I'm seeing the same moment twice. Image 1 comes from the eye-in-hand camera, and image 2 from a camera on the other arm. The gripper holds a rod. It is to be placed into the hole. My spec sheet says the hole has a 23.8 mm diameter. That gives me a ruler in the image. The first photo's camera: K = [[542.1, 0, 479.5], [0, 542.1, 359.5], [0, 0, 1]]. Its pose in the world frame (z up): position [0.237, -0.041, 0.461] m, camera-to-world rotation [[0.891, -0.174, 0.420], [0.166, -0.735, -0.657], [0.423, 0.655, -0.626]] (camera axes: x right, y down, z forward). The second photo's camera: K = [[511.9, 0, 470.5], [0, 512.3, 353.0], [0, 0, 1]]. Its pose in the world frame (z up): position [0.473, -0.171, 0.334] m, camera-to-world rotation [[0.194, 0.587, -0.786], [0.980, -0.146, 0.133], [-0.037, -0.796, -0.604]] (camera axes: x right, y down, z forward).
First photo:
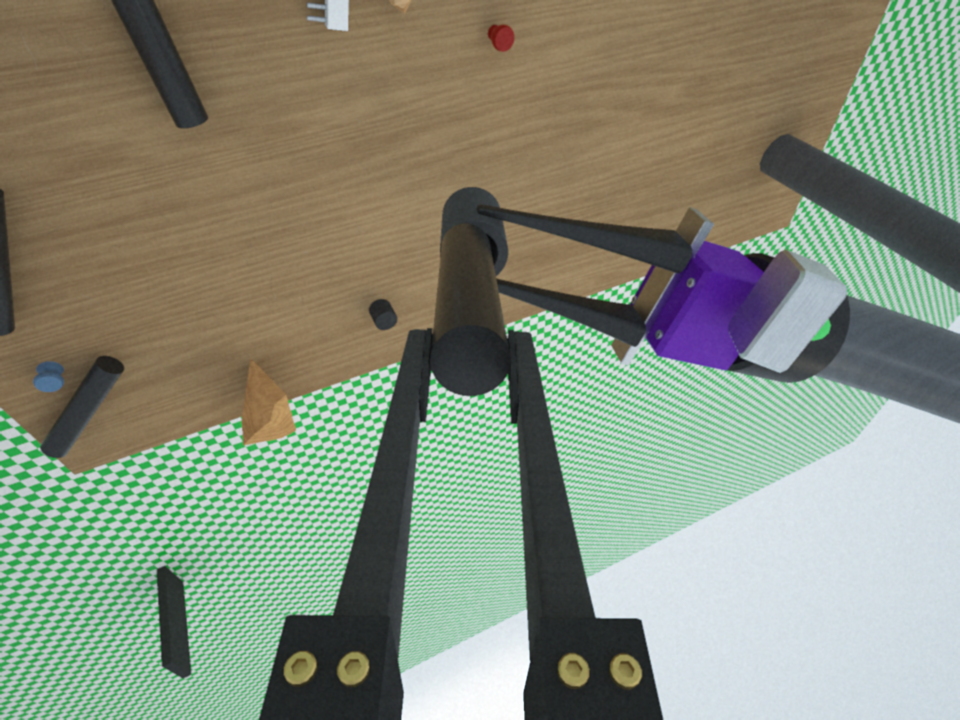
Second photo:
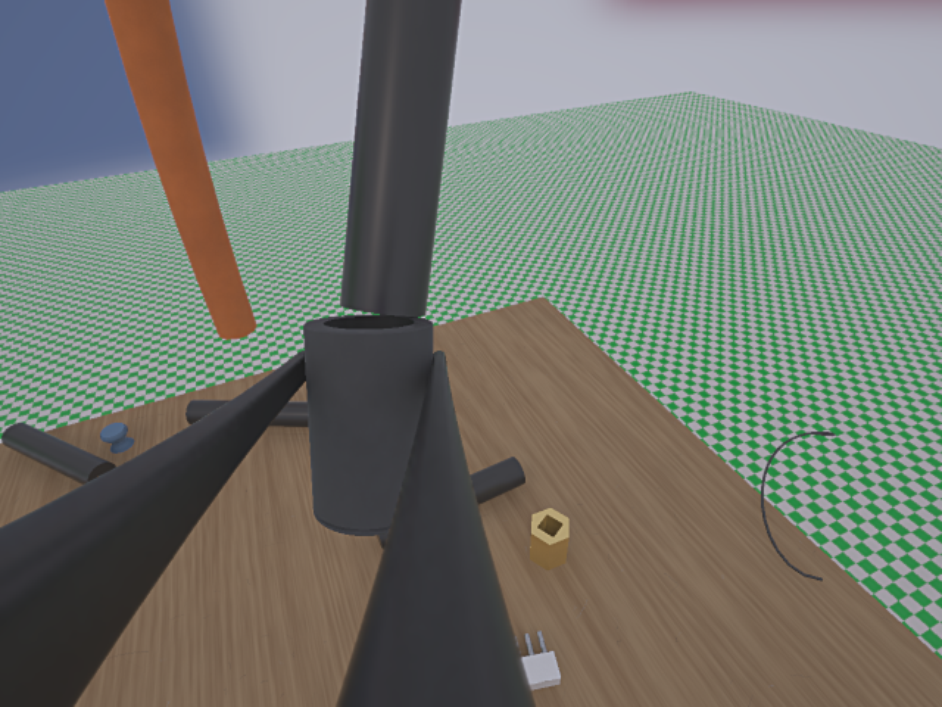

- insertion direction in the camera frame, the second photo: [-0.01, 0.98, 0.20]
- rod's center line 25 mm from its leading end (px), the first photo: (466, 263)
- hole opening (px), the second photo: (369, 322)
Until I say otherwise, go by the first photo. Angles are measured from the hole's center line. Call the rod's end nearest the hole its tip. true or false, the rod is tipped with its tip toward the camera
false
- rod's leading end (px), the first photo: (465, 247)
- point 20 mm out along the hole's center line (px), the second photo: (367, 245)
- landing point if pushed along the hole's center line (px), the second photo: (383, 319)
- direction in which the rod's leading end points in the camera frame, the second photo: [-0.13, 0.98, 0.16]
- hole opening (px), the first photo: (474, 253)
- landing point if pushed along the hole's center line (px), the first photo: (465, 245)
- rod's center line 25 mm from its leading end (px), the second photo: (392, 216)
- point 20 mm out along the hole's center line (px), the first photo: (475, 271)
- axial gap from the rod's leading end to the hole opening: 3 mm
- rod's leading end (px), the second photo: (383, 309)
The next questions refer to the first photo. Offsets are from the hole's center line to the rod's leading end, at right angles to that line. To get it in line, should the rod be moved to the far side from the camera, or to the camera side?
To the far side from the camera, 5 mm.
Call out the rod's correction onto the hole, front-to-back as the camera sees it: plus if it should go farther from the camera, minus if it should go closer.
+5 mm
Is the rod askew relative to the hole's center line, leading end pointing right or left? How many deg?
0°
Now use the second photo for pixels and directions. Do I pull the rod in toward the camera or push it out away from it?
Pull it in toward the camera, 5 mm.
